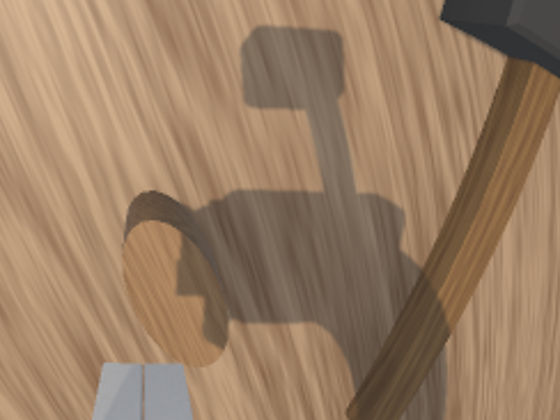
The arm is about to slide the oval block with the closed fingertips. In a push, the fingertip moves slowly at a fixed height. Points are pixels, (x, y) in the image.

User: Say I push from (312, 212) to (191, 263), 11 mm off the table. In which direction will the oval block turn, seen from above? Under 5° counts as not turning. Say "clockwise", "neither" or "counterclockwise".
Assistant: neither
